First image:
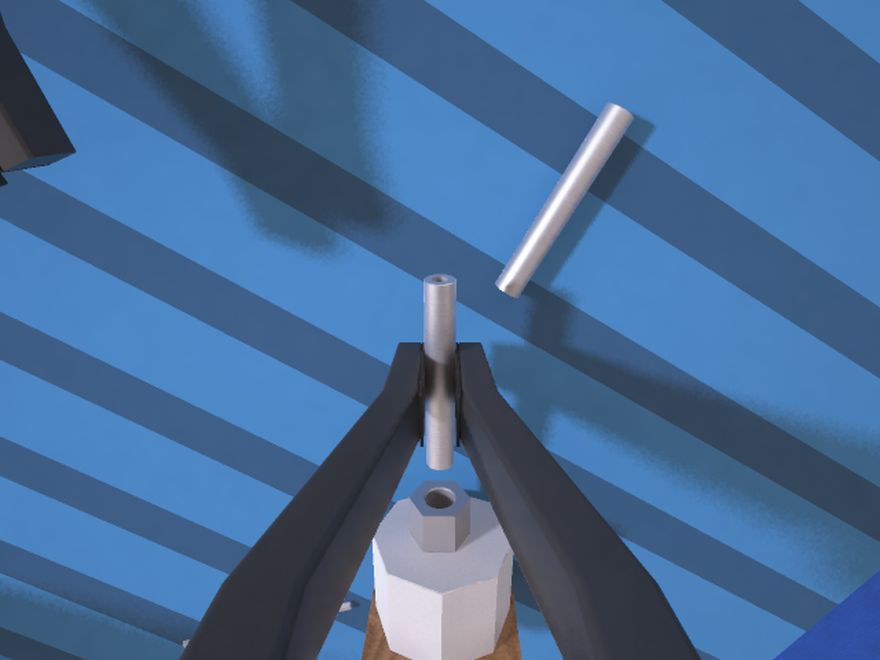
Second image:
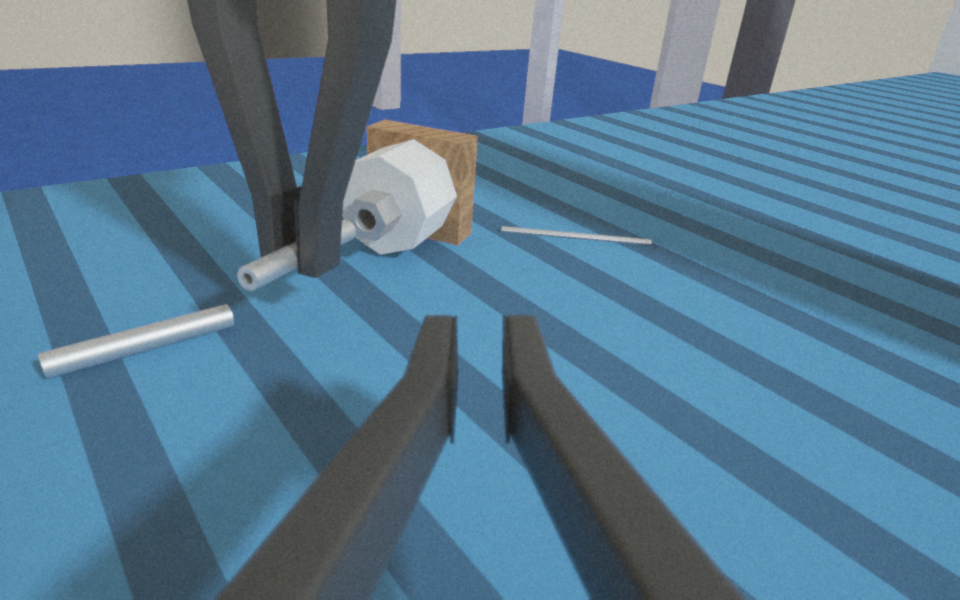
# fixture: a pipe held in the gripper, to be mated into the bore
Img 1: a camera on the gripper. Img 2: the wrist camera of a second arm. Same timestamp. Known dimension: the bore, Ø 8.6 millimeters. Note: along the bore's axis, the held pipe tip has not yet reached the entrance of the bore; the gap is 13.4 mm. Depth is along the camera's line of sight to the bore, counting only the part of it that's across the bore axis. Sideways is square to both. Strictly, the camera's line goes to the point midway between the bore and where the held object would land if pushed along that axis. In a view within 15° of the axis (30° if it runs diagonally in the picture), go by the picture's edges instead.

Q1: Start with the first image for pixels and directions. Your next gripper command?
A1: Tilt the pipe's tail end 4 degrees away from the camera, pivoting on its tip. Move the pipe 0.7 mm away from the camera. Then slide it straight in.
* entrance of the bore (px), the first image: (439, 497)
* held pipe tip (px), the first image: (440, 460)
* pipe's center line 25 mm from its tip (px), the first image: (440, 385)
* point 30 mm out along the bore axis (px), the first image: (439, 408)
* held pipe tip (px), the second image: (346, 230)
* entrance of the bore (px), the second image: (365, 220)
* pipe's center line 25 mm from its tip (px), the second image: (306, 249)
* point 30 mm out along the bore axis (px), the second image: (321, 247)
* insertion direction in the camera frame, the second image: [0.38, -0.43, 0.82]
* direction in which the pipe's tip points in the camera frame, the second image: [0.37, -0.36, 0.85]
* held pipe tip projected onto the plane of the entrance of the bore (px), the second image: (365, 218)
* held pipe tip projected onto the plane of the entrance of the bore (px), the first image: (439, 499)
